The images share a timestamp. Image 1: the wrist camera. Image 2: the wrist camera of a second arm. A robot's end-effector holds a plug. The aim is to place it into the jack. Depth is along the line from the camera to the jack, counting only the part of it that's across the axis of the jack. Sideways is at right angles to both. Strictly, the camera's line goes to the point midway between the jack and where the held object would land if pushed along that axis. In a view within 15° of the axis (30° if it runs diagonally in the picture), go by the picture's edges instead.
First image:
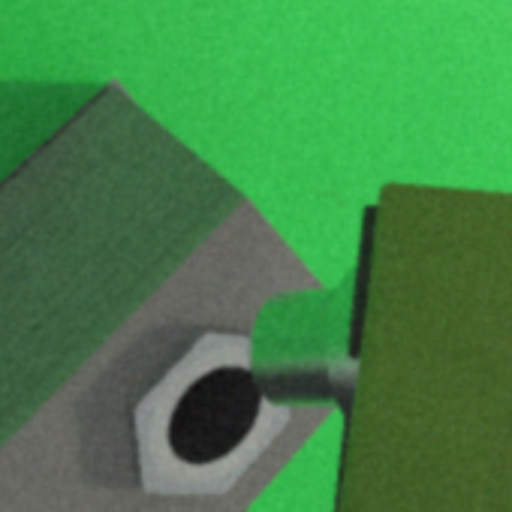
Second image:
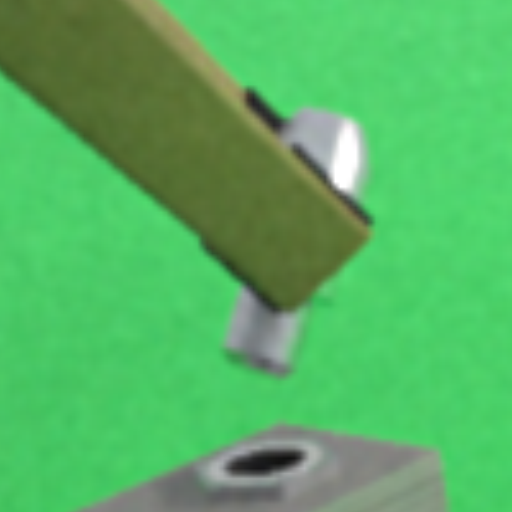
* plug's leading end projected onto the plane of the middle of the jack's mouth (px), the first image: [230, 308]
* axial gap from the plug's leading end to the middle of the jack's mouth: 10 mm
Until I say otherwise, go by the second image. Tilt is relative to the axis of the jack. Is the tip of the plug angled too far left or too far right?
Too far left
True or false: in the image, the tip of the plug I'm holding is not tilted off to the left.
False
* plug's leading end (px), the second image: [255, 372]
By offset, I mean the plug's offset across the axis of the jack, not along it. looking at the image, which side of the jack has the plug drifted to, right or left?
right
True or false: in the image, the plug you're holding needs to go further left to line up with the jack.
True
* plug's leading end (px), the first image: [270, 348]
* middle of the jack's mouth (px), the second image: [264, 462]
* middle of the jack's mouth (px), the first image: [215, 414]
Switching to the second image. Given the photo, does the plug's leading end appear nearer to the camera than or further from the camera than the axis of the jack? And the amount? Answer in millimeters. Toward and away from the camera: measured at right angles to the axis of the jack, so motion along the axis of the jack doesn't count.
14 mm further
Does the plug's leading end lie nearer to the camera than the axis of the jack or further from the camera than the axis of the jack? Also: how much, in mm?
14 mm further
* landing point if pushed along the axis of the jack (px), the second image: [265, 434]
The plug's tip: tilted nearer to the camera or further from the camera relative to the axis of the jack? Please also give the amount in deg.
23° nearer
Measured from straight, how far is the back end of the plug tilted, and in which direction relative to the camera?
23°, away from the camera
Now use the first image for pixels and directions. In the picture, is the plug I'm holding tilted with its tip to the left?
Yes
